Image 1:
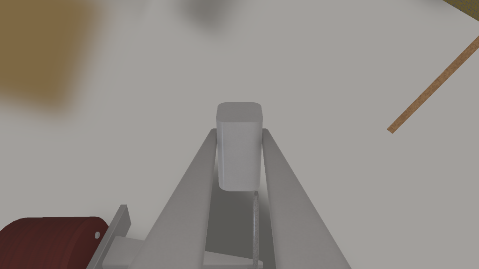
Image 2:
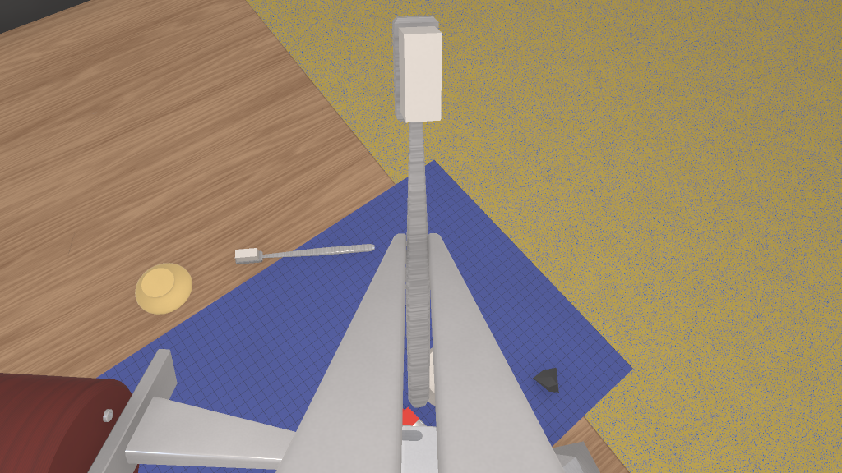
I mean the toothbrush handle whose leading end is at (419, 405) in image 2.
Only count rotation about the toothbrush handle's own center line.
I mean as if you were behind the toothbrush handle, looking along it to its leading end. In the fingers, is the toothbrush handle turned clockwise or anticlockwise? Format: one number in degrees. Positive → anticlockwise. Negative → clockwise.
9

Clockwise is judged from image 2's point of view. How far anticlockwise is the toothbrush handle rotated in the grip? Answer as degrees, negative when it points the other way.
9

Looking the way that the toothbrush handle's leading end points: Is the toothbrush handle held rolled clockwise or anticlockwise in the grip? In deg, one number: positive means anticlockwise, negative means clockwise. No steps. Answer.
9
